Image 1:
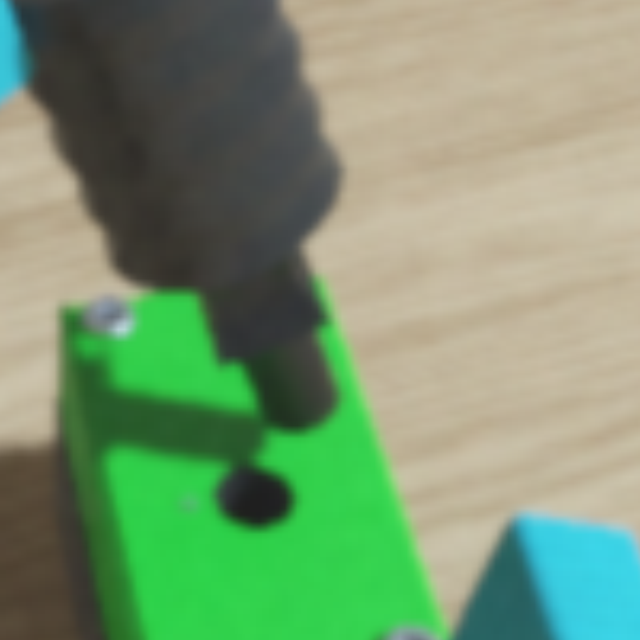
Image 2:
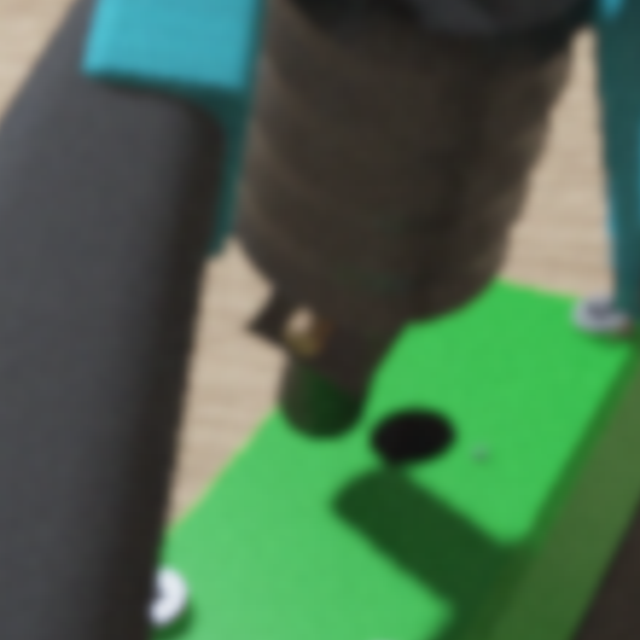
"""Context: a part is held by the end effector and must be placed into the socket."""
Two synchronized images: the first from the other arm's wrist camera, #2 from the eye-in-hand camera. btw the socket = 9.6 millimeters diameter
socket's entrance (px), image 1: (254, 497)
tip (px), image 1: (302, 406)
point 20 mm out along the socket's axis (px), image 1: (273, 379)
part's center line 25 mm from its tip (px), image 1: (235, 242)
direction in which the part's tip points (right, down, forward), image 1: [0.40, 0.61, 0.69]
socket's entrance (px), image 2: (412, 435)
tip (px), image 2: (321, 403)
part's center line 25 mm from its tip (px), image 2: (361, 244)
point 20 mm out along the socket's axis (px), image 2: (395, 272)
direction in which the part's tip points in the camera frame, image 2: [-0.18, 0.75, 0.64]
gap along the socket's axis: 7.3 mm
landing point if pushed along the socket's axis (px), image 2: (328, 461)
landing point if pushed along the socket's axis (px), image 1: (294, 448)

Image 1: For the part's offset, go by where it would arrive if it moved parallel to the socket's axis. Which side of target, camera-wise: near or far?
Far.

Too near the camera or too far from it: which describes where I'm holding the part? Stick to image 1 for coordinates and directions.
Too far from it.

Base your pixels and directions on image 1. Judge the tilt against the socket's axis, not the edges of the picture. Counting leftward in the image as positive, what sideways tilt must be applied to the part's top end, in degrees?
-23°

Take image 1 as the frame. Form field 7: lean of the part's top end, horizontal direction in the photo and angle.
Left, 23°
